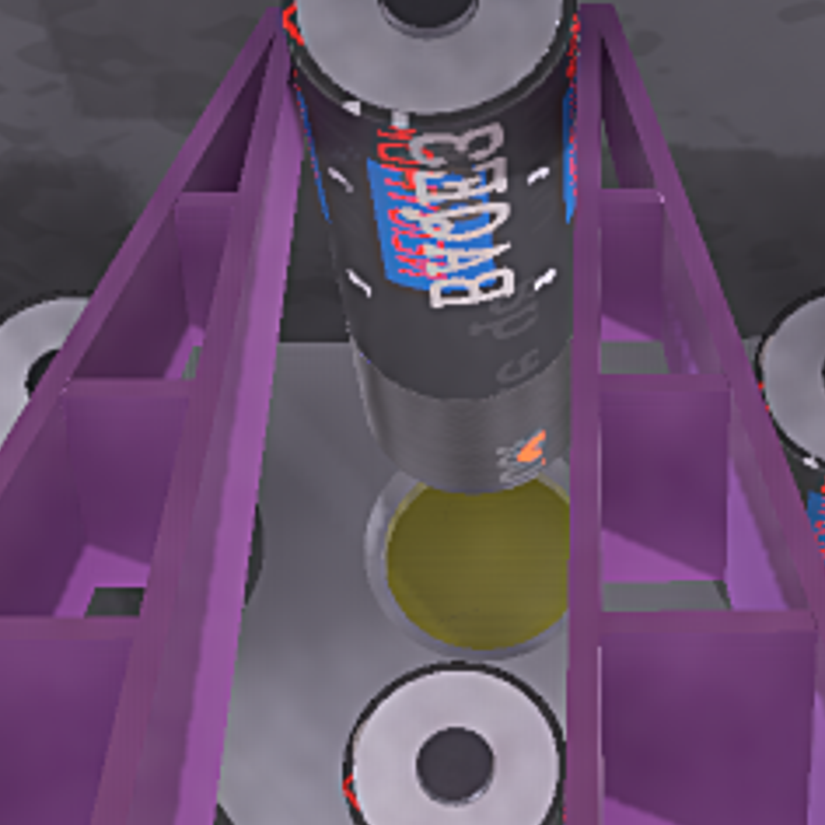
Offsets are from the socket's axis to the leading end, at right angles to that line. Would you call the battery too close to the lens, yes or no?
Yes
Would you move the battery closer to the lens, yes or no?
No
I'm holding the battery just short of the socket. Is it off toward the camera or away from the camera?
It's off toward the camera.
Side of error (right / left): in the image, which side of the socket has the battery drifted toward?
Right
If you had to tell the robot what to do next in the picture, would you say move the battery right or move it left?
I'd say move it left.
